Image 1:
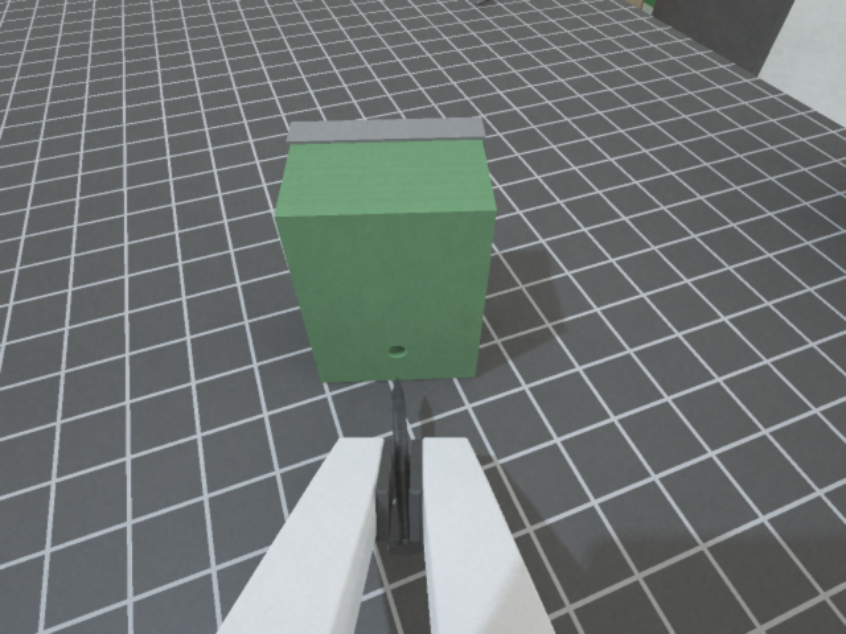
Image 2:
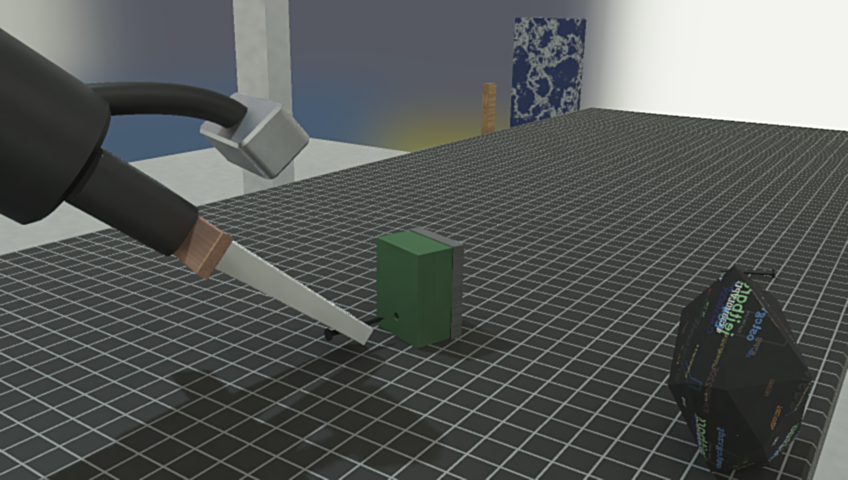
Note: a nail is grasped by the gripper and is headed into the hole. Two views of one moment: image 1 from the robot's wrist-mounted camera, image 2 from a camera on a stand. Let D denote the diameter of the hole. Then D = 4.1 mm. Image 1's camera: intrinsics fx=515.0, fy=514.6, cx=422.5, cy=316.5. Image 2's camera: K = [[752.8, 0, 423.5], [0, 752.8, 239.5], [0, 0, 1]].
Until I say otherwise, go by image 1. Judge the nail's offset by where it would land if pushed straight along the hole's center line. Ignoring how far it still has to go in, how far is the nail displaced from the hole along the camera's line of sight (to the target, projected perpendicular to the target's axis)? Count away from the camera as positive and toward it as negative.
-1.2 mm
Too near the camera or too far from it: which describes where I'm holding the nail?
Too near the camera.
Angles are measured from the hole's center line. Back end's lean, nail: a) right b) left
a
